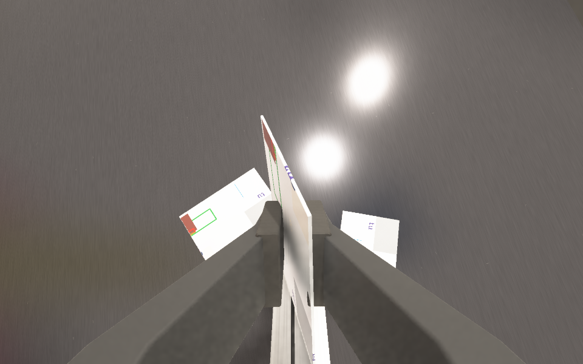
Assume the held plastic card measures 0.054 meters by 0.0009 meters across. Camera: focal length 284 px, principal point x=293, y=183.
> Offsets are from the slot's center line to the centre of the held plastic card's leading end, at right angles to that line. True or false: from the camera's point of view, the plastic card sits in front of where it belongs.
False
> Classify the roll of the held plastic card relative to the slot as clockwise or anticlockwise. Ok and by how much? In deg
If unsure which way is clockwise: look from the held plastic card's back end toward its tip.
16° anticlockwise
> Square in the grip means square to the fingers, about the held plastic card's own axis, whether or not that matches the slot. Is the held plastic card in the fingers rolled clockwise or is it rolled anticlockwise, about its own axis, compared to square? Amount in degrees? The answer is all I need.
16° anticlockwise
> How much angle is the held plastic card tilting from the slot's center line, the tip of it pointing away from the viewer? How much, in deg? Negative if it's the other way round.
1
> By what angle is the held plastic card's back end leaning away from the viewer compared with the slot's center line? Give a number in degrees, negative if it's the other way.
-1
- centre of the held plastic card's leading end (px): x=295, y=306
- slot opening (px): x=292, y=312
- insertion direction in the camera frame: [0.01, 0.79, 0.61]
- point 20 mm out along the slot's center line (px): x=292, y=288
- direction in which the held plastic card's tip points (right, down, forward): [0.06, 0.78, 0.62]
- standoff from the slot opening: 1.8 mm
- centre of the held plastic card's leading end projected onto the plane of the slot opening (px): x=295, y=308
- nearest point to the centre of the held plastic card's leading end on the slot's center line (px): x=292, y=310
